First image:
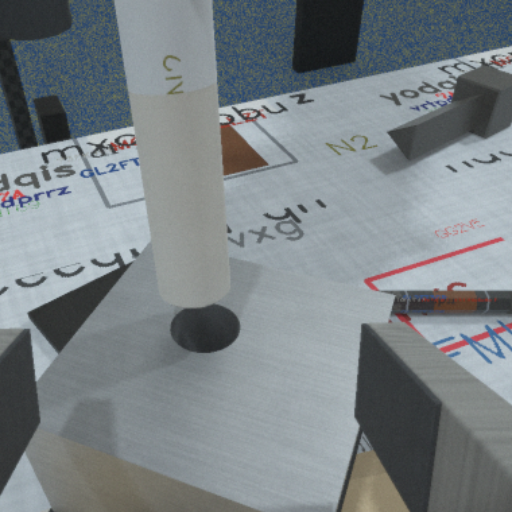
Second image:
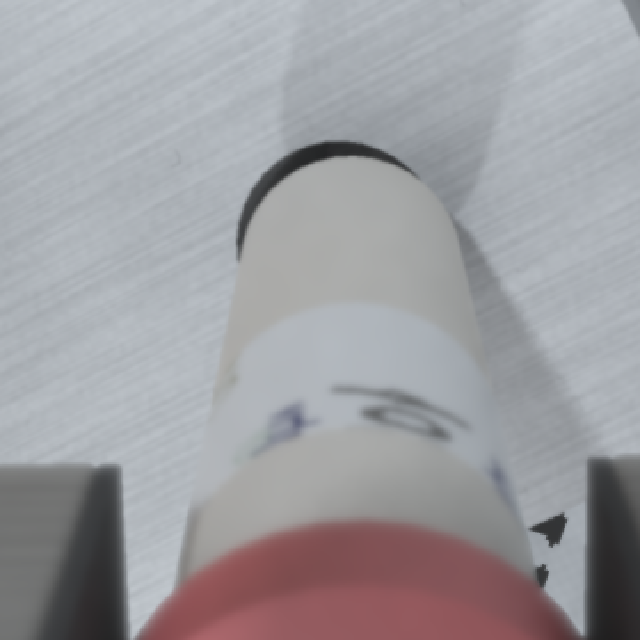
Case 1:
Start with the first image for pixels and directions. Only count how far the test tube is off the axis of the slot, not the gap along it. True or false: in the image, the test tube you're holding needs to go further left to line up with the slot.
False
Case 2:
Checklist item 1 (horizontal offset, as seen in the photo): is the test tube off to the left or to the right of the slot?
Left
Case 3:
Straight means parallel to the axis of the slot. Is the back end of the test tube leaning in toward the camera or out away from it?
away
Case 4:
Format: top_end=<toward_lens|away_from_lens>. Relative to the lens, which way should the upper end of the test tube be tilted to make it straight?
top_end=toward_lens
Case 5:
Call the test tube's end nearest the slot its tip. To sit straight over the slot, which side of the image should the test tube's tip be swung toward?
Left
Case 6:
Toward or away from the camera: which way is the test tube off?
Away from the camera
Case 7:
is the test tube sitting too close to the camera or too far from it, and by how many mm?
too far from the camera, 2.0 mm
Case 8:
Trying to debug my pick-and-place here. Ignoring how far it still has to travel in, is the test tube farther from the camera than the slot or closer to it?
Farther
